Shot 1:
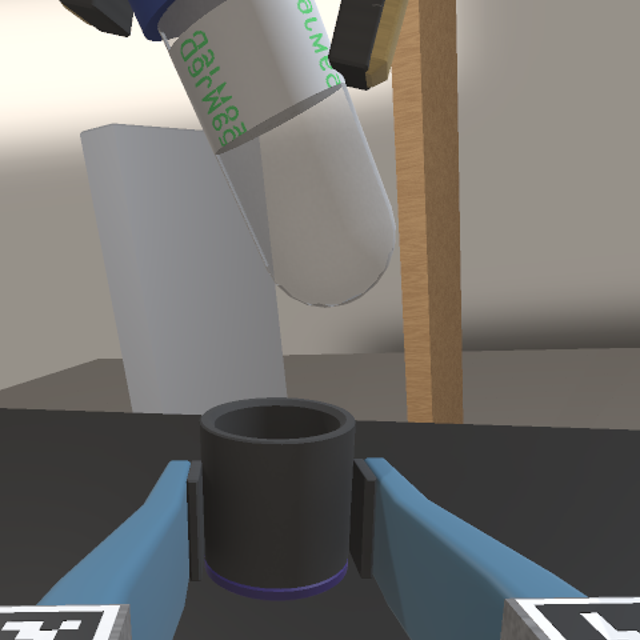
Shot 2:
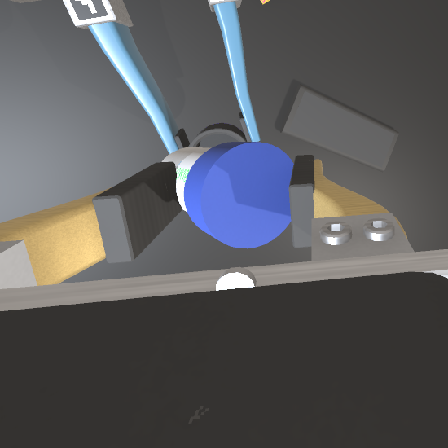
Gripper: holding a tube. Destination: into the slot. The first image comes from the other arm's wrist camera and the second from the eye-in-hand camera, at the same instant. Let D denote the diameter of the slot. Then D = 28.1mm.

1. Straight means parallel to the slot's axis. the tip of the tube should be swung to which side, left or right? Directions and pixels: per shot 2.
right
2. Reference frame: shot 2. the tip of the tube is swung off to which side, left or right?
left
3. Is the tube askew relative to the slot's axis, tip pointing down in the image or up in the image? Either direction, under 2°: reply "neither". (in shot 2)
Down
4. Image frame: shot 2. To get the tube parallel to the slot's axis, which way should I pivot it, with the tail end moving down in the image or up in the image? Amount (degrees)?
Down, 6.0°
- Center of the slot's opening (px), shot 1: [277, 417]
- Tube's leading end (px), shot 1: [352, 299]
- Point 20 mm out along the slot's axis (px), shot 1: [278, 326]
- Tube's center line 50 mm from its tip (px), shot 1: [246, 42]
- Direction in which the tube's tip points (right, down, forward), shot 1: [0.43, 0.83, 0.34]
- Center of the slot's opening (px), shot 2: [219, 158]
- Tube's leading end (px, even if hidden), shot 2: [182, 174]
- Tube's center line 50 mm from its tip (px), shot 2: [225, 186]
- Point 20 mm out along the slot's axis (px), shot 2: [217, 166]
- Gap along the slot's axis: 25.7 mm
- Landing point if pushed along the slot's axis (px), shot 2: [190, 163]
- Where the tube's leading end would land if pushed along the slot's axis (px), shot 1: [346, 419]
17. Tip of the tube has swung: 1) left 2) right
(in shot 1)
2
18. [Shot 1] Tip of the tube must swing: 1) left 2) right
1
